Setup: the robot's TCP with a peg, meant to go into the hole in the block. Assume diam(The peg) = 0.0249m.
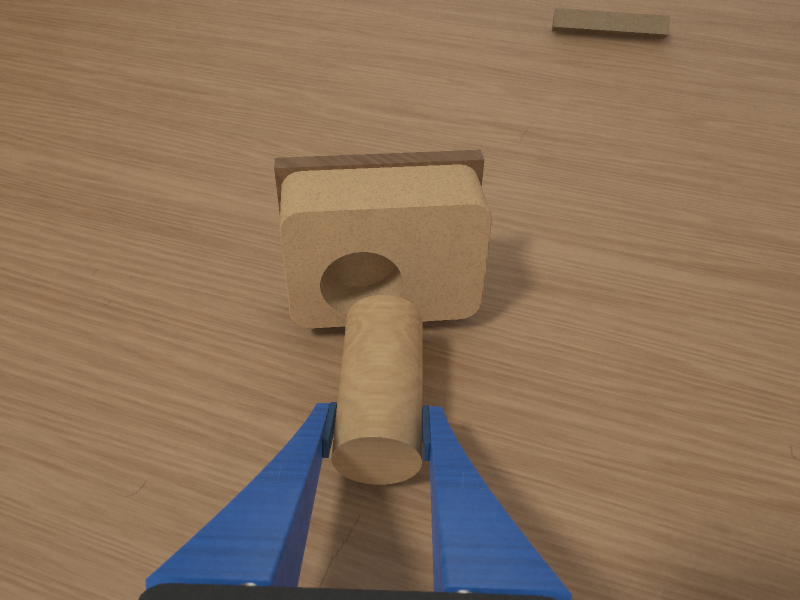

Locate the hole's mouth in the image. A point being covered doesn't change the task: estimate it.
[361, 285]

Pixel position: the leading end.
[384, 321]

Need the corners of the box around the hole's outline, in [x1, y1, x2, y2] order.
[320, 252, 402, 315]

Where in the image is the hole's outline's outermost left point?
[320, 289]

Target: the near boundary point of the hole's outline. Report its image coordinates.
[357, 252]

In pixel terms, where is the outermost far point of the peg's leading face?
[387, 345]

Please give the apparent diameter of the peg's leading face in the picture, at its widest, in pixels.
76 px

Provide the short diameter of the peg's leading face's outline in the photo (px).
51 px

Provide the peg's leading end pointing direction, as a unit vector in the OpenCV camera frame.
[0.03, -0.72, 0.70]

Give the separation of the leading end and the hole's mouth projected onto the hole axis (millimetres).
13 mm

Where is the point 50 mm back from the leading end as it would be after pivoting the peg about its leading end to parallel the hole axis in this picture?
[401, 445]

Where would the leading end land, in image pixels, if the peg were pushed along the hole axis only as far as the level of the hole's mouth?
[381, 295]

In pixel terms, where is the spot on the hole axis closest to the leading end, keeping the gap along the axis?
[364, 311]

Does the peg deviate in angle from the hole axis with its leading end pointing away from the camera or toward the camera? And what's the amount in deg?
toward, 4°

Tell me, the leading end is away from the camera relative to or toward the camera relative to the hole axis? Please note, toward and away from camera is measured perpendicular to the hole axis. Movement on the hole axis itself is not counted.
away

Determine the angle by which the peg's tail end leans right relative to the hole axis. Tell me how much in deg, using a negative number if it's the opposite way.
-8
